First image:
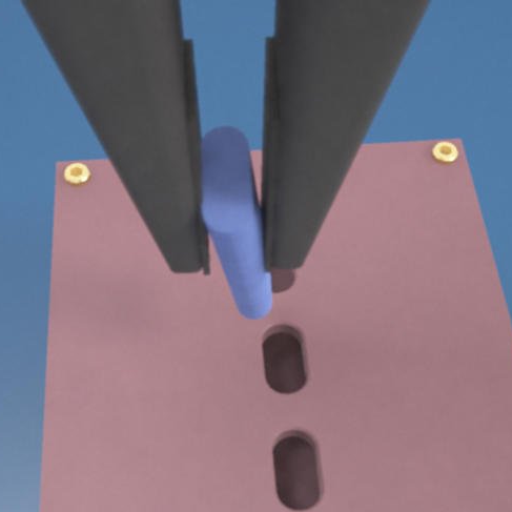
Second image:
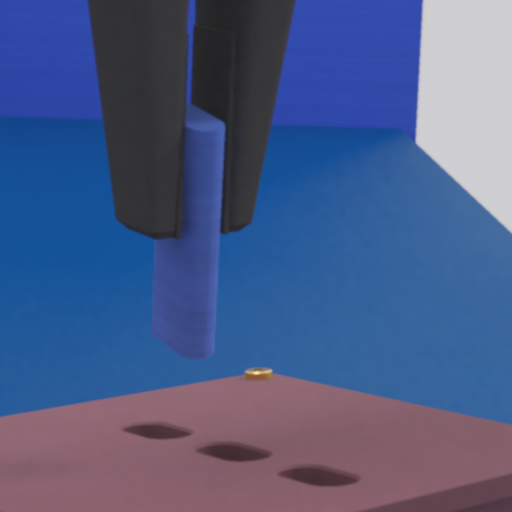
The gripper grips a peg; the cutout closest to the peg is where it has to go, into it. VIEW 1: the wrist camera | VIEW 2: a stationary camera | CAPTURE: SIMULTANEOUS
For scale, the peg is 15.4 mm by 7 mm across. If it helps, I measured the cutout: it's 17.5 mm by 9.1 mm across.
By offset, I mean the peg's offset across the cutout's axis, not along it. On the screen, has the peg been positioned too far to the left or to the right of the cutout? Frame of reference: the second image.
It has been positioned too far to the left.
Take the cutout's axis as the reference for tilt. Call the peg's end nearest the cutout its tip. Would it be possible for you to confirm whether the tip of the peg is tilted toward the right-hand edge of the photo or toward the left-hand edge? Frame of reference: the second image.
It is tilted toward the left-hand edge.
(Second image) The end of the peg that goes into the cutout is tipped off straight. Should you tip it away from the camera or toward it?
toward
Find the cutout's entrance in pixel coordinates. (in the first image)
[284, 357]
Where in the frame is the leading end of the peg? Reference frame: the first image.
[252, 281]
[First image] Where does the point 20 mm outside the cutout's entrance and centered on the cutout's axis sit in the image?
[288, 305]
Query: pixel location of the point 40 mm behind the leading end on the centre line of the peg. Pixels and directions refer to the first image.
[229, 192]
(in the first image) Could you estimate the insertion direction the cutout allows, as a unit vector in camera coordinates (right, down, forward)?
[0.00, 0.44, 0.90]
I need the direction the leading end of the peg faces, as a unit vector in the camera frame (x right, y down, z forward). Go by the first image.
[0.08, 0.15, 0.99]
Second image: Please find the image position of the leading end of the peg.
[182, 341]
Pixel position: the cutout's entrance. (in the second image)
[232, 451]
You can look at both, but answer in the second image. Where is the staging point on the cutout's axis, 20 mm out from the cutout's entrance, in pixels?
[228, 345]
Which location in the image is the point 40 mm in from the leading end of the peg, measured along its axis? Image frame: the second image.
[190, 139]
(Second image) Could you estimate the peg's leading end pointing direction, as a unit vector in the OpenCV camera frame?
[-0.09, 0.91, 0.40]
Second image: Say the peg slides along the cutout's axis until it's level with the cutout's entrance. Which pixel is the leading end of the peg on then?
[186, 452]
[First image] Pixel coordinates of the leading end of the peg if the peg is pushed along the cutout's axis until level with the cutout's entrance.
[252, 337]
